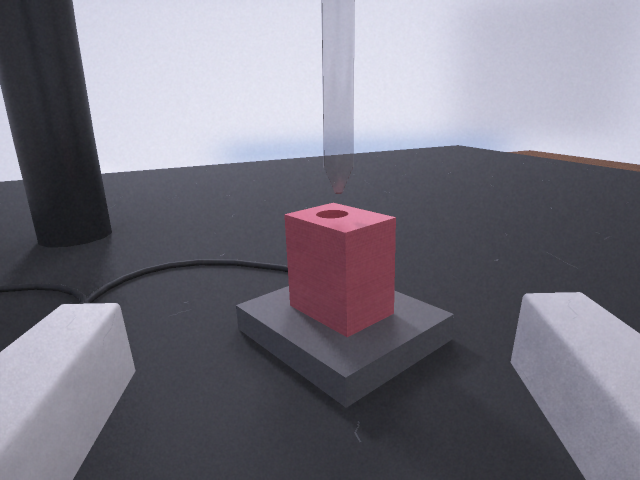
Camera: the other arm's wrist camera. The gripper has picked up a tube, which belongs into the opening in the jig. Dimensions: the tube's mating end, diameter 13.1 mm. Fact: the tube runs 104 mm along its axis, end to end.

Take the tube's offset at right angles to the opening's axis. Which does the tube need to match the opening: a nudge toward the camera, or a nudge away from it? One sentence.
It needs a nudge away from the camera.
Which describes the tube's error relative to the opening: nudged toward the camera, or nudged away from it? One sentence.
It's nudged toward the camera.
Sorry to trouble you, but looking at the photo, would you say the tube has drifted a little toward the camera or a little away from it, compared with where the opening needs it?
toward
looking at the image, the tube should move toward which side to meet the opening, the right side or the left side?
the left side
